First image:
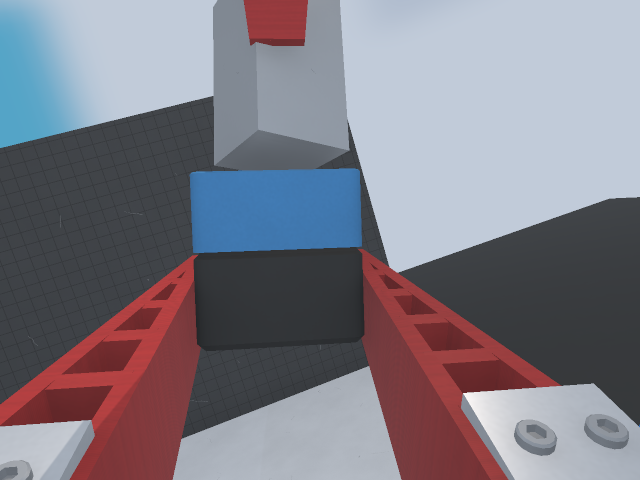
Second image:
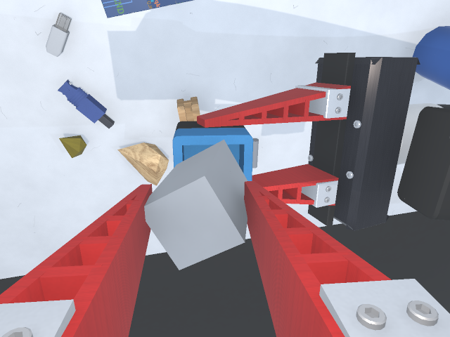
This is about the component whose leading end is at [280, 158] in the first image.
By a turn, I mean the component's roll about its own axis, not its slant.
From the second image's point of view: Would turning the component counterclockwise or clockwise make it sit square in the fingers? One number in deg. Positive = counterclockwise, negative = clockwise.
-30
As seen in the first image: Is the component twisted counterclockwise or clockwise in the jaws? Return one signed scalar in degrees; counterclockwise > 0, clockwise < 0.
-30
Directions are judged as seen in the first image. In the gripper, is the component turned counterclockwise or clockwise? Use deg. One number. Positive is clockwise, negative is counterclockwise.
30
